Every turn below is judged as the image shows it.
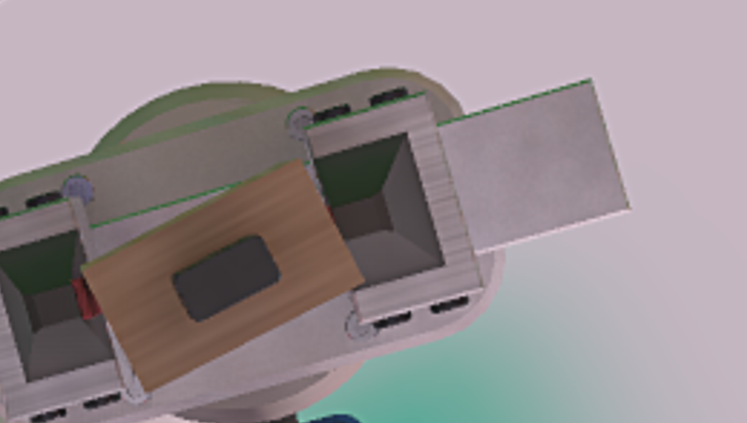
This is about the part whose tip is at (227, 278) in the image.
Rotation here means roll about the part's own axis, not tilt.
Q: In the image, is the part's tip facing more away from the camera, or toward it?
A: toward
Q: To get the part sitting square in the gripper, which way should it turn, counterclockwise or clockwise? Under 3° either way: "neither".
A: clockwise
